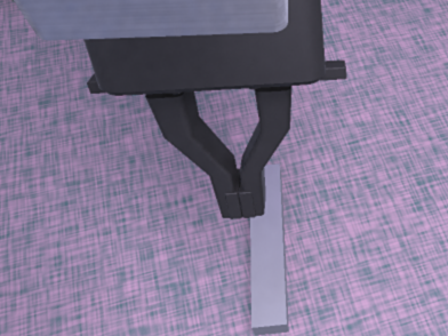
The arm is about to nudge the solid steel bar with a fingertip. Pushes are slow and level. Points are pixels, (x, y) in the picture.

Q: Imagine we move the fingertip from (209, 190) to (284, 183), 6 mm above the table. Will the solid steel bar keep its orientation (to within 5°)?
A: No.
